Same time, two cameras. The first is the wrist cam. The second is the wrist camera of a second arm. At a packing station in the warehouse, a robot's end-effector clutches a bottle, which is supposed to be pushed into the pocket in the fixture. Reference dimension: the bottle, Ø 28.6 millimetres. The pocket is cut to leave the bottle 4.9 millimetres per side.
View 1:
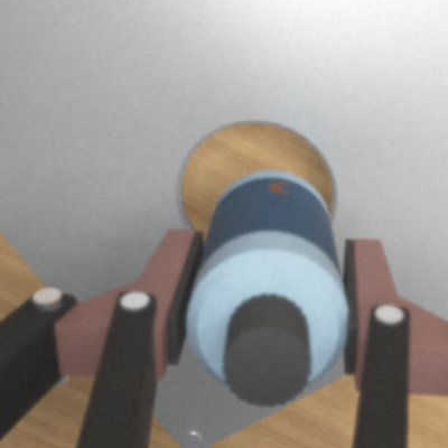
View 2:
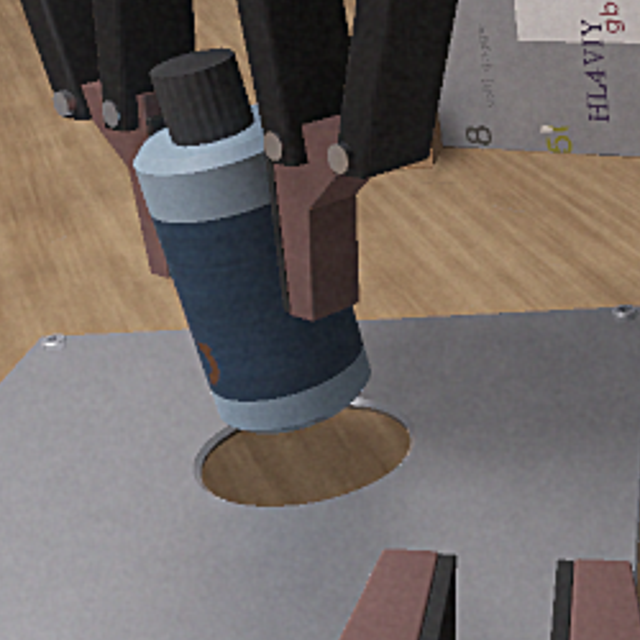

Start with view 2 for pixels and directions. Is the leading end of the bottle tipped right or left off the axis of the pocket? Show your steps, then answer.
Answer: Leading end at [297, 398]
50 mm back along its center line: [218, 144]
If it were straight, that would be at [249, 138]
The difference has a component of 32.3 px left
At about 5.99 px/mm, that's 32.3 / 5.99 = 5.4 mm
Its back end leans asin(5.4 / 50) = 6° that way, so its leading end points right
Answer: Right
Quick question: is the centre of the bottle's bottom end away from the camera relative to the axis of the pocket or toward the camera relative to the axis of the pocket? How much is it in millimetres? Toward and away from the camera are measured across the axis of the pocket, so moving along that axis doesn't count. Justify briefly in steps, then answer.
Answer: View 2: leading end at [297, 398], pocket at [305, 448]
View 1: leading end at [270, 224], pocket at [256, 197]
Let g be the gap along the axis, d the offset away from view 2's camera, and s the offset to the right in view 2
s ≈ 0.3 mm
In view 2 it looks 9.3 mm out along the axis: 0.89 g + 0.46 d = 9.3
In view 1 it looks 4.9 mm across the axis (right is positive): 0.9 d - 0.44 s = 4.9
Solving: g = 7.6 mm, d = 5.6 mm
Answer: Away, 5.6 mm
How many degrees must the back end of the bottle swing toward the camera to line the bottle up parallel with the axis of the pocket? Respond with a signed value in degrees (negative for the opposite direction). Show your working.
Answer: Leading end at [297, 398]
50 mm back along its center line: [218, 144]
If it were straight, that would be at [249, 138]
The difference has a component of 0.3 px toward the camera
At about 1.65 px/mm, that's 0.3 / 1.65 = 0.2 mm
Its back end leans asin(0.2 / 50) = 0° that way
Answer: 0
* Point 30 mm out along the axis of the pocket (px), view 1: [243, 253]
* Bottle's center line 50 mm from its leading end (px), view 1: [268, 323]
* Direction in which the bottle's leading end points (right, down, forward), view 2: [0.19, 0.87, 0.45]
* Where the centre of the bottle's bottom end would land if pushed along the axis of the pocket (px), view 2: [304, 434]
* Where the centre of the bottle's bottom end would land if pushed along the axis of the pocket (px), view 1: [273, 211]
